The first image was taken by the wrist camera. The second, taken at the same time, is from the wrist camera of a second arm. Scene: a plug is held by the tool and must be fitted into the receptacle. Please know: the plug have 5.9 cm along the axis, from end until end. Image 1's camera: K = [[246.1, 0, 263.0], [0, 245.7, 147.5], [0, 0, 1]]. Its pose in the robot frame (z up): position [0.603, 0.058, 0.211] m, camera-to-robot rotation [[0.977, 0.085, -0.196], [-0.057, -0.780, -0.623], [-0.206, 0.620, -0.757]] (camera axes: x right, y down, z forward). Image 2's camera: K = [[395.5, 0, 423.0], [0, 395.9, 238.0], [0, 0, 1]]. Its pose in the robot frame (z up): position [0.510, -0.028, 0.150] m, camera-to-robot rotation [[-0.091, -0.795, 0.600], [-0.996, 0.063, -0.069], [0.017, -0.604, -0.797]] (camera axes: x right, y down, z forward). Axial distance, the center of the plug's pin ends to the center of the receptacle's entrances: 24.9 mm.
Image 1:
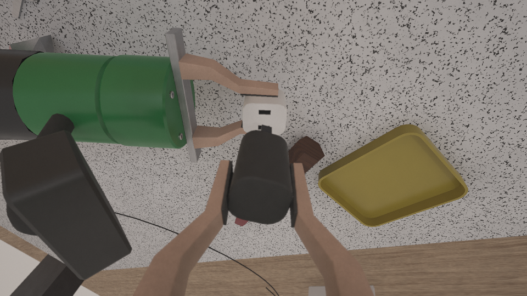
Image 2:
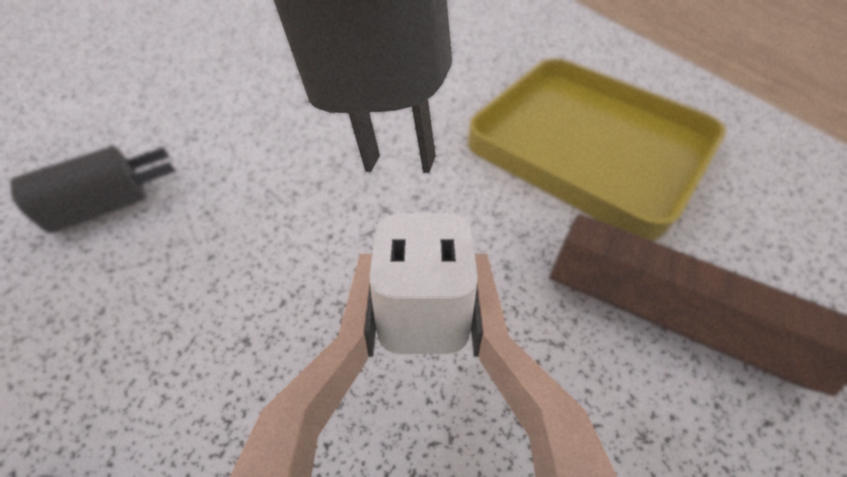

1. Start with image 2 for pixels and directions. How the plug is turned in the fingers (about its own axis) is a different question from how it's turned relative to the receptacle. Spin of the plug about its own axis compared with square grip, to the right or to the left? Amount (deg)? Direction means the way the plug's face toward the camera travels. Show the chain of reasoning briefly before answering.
Across its leading end, its midline runs from (370, 165) to (433, 165)
Square in the fingers, that would run from (368, 169) to (434, 161)
So it's rolled about 14° to the left
Answer: 14° left
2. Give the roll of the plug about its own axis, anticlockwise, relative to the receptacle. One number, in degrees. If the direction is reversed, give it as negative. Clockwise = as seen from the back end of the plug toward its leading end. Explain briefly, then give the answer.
Across its leading end, its midline runs from (370, 165) to (433, 165)
Matched to the receptacle, that would run from (368, 169) to (434, 161)
So it's rolled about 14° clockwise
Answer: -14
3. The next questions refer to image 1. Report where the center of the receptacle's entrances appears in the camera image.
(264, 120)
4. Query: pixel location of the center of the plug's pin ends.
(263, 135)
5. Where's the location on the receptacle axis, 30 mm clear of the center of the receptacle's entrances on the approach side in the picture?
(263, 146)
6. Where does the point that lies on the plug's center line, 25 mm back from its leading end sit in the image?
(262, 157)
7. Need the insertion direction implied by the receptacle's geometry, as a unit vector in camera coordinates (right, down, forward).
[0.03, -0.63, 0.78]
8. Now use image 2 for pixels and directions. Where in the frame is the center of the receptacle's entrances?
(423, 249)
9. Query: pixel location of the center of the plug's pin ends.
(401, 165)
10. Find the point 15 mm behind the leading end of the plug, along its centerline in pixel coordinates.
(386, 97)
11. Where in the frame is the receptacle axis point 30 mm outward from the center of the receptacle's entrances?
(423, 144)
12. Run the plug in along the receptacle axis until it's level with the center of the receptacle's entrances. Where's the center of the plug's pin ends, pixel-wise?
(404, 249)
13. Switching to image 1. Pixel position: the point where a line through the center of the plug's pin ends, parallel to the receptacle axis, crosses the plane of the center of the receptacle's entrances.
(264, 114)
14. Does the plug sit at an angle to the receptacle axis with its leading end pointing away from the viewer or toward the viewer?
Away
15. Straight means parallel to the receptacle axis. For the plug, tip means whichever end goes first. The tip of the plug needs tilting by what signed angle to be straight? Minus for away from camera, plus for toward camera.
+8°
